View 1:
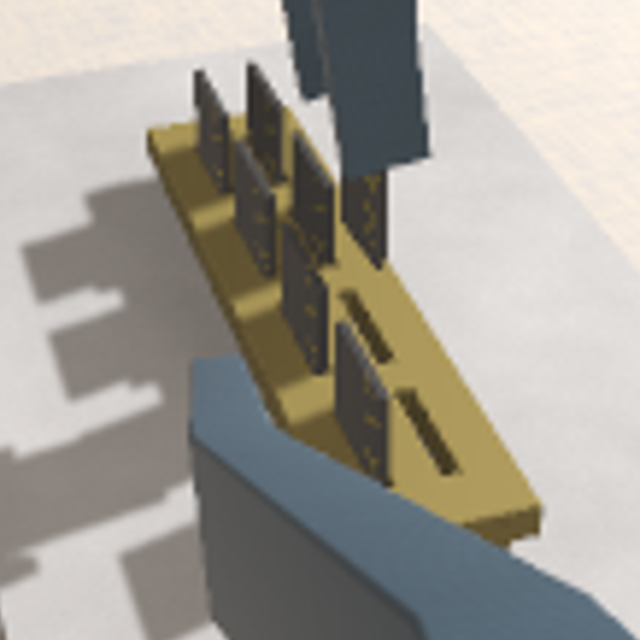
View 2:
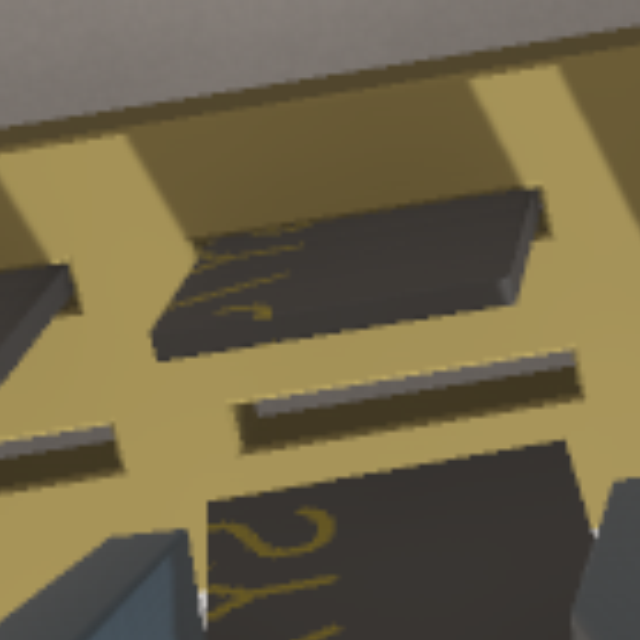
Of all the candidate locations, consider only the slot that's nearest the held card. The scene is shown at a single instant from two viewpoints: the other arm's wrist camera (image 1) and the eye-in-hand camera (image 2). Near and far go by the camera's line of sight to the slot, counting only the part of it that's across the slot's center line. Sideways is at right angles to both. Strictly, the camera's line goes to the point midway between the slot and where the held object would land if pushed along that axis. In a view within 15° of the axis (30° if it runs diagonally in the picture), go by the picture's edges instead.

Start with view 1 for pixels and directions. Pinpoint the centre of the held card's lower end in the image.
[362, 244]
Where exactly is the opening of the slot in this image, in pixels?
[364, 324]
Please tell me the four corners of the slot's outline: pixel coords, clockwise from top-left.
[336, 291], [352, 288], [394, 359], [377, 363]
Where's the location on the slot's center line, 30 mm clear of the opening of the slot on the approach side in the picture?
[367, 195]
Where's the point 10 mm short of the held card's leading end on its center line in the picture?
[363, 196]
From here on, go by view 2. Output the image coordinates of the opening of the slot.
[406, 401]
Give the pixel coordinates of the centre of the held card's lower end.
[390, 482]
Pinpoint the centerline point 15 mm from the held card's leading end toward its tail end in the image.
[403, 576]
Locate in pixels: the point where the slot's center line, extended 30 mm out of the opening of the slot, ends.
[352, 557]
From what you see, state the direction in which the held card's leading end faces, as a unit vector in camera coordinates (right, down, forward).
[-0.23, -0.36, 0.90]
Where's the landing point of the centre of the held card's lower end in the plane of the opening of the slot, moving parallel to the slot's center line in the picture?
[420, 393]
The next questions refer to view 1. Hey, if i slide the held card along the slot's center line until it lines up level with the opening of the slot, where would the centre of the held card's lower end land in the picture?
[360, 321]
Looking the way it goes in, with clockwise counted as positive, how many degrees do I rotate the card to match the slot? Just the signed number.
-3
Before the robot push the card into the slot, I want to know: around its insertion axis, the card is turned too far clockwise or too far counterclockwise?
Too far clockwise
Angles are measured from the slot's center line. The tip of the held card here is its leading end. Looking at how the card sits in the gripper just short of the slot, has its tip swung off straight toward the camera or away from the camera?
Its tip has swung 10° toward the camera.
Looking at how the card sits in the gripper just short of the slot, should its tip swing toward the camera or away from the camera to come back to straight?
Its tip should swing 10° away from the camera.
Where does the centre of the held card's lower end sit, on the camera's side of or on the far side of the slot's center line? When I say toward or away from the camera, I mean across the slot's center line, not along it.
Far side
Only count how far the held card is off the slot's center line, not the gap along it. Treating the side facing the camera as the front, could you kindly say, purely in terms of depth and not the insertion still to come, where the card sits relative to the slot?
Behind it
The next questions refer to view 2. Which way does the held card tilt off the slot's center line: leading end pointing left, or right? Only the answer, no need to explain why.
Left
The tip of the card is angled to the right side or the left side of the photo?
It is angled to the left side.
